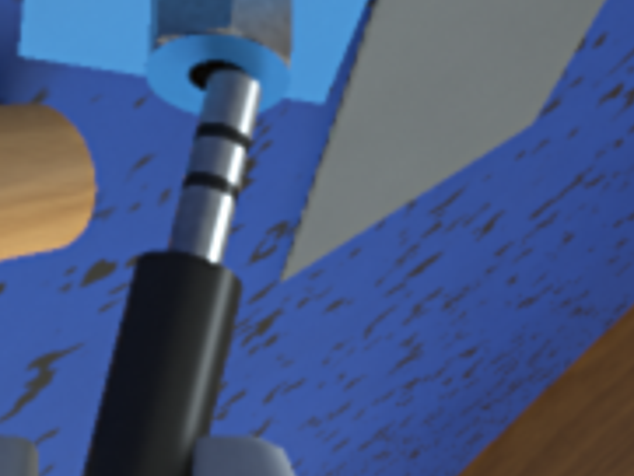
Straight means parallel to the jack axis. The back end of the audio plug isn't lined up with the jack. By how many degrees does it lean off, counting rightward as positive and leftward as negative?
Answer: -10.3°

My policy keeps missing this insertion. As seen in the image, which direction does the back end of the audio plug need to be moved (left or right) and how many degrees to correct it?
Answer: Right, 10.3 degrees

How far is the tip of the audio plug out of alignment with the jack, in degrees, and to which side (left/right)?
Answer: 10.3 degrees, right

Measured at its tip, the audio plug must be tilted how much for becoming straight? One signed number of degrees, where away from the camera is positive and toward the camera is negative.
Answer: +1.8°

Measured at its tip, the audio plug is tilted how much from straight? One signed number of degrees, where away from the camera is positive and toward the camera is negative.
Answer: -1.8°

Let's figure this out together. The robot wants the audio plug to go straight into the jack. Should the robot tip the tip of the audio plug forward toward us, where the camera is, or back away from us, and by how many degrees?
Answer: Back away from us, 1.8 degrees.

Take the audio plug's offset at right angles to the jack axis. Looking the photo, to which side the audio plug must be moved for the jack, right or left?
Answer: Left

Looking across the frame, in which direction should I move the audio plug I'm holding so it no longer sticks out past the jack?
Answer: To the left.

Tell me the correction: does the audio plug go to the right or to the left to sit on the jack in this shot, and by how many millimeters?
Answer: To the left, 1.2 millimeters
